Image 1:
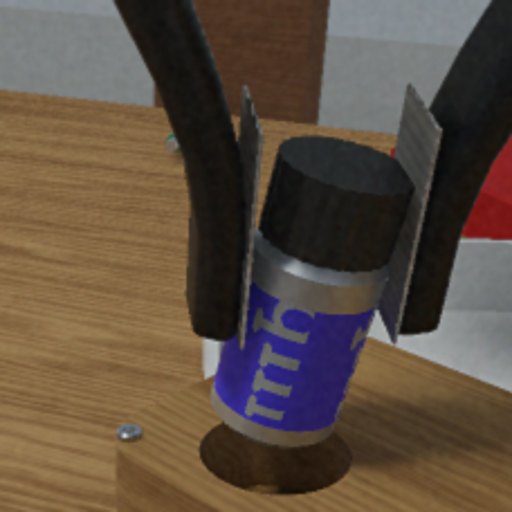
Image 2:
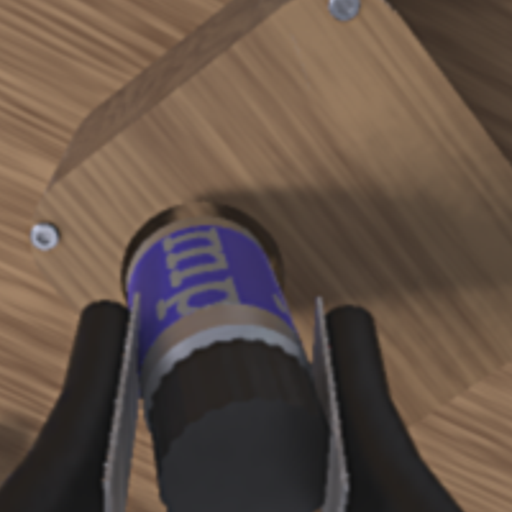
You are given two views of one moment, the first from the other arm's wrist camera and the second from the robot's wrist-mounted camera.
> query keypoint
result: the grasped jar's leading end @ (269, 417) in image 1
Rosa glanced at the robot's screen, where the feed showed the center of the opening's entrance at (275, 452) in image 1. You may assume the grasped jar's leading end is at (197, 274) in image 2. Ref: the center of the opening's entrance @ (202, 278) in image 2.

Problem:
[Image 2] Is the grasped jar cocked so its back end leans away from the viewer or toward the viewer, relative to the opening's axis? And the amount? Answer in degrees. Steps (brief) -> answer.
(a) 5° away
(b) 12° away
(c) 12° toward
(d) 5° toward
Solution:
If it were straight, the grasped jar would be seen about 26° from end-on
It's seen about 31° from end-on
Its back end leans 31 - 26 = 5° away from the viewer, so its leading end points toward the viewer
Answer: a
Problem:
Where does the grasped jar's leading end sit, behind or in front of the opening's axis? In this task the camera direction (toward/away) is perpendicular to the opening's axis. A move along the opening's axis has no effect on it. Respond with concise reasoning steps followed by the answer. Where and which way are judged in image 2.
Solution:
Image 2: leading end at (197, 274), opening at (202, 278)
Image 1: leading end at (269, 417), opening at (275, 452)
Let g be the gap along the axis, d the offset away from image 2's camera, and s the offset to the right in image 2
s ≈ -0.9 mm
In image 2 it looks -0.6 mm out along the axis: 0.43 g + 0.9 d + 0.01 s = -0.6
In image 1 it looks 6.0 mm out along the axis: 0.85 g - 0.52 d + 0.09 s = 6.0
Solving: g = 5.2 mm, d = -3.2 mm
Answer: In front
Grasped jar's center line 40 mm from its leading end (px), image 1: (336, 200)
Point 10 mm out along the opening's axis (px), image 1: (279, 402)
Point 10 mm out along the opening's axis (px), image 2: (201, 307)
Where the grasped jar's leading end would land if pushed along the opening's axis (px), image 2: (198, 260)
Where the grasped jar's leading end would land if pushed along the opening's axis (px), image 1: (267, 443)
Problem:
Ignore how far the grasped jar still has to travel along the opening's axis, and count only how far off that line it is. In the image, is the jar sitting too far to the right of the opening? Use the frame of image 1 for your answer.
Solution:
No
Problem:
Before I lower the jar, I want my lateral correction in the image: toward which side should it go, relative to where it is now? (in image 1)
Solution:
The right.
